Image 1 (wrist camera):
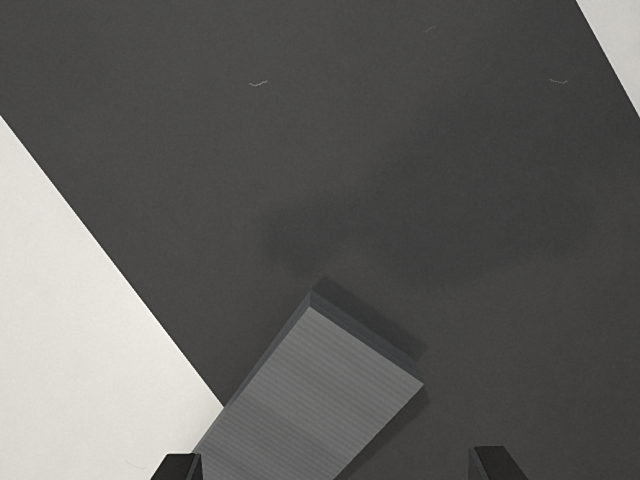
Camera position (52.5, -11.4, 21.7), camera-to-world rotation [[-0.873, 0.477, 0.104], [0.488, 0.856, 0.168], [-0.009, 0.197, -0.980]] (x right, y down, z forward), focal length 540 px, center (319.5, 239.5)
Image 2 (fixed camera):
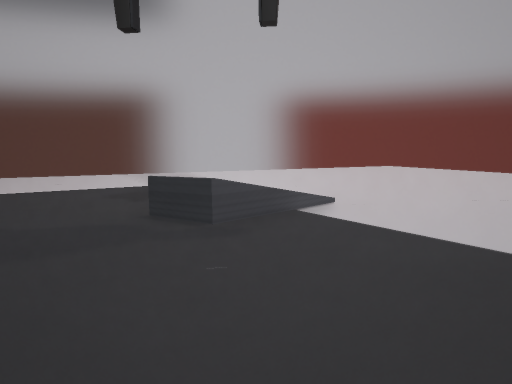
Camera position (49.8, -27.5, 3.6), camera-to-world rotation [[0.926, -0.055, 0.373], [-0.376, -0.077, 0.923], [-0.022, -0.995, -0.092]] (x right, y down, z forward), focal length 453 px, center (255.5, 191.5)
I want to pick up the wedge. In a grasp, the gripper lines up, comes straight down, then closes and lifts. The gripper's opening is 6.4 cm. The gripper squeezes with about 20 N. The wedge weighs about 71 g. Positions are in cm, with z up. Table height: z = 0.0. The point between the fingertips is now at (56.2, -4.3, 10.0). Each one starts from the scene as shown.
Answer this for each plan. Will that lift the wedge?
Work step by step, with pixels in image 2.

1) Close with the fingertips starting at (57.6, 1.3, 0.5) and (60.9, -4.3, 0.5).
Open fingertips: (202, 199) and (282, 204)
Their height above the table: 0.5 cm
Way in: clear.
The fingers overlap it by 1.1 cm from their tips.
Width at the pads: 5.4 cm
Once gripped, the pads press on it about 5° from head-on.
Weight: about 71 g
Center of mass: (233, 197), 0.7 cm horizontally from the middle of where it's gripped
The pads can hold that.
Answer: Yes

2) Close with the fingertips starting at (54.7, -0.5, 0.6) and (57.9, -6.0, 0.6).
Open fingertips: (161, 203) and (244, 210)
Their height above the table: 0.6 cm
Way in: clear.
The fingers overlap it by 1.7 cm from their tips.
Width at the pads: 5.4 cm
Once gripped, the pads press on it head-on.
Weight: about 71 g
Center of mass: (233, 197), 2.8 cm horizontally from the middle of where it's gripped
The pads can hold that.
Answer: Yes

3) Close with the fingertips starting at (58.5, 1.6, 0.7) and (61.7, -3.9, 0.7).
Open fingertips: (213, 195) and (293, 200)
Their height above the table: 0.7 cm
Way in: clear.
The fingers overlap it by 0.8 cm from their tips.
Width at the pads: 5.4 cm
Once gripped, the pads press on it about 5° from head-on.
Weight: about 71 g
Center of mass: (233, 197), 1.6 cm horizontally from the middle of where it's gripped
The pads can hold that.
Answer: Yes
